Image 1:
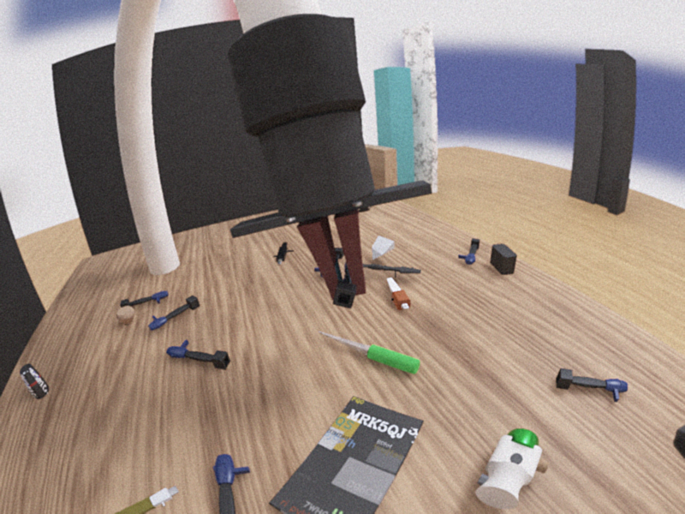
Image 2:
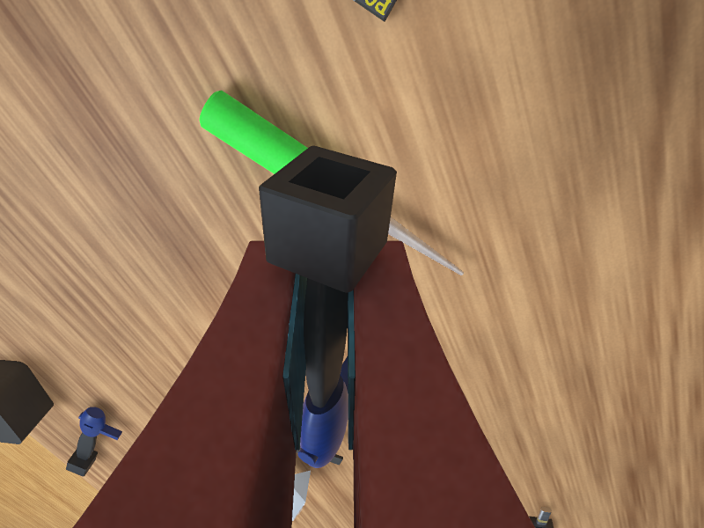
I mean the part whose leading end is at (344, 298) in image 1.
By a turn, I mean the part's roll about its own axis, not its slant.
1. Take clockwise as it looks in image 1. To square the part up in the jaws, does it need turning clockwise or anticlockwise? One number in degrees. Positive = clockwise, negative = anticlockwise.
-27
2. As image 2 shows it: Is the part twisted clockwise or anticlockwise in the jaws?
clockwise
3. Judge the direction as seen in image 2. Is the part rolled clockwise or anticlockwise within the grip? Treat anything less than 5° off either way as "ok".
clockwise
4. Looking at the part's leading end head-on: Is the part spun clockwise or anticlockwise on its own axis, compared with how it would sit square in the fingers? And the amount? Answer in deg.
clockwise, 27°
